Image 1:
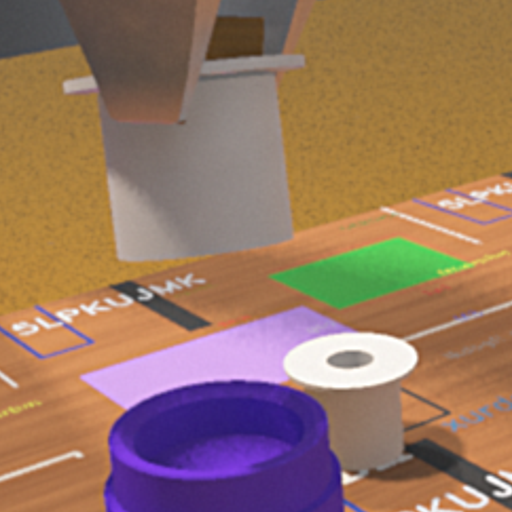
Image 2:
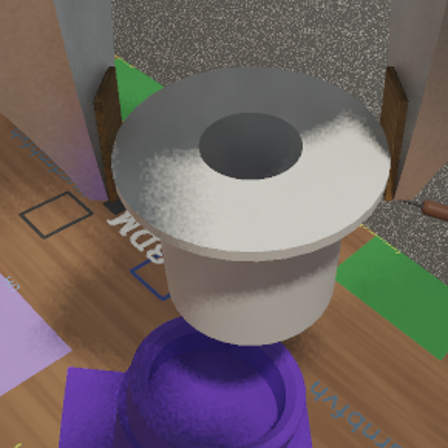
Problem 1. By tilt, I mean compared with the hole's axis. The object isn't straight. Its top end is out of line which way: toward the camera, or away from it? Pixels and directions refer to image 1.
away
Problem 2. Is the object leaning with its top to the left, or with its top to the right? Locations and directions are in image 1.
Top to the left
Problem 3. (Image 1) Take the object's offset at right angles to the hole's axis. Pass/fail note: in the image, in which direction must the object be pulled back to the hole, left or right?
Left
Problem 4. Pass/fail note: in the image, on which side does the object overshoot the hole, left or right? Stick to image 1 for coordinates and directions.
Right
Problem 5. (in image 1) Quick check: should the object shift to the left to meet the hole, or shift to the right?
It should shift to the left.
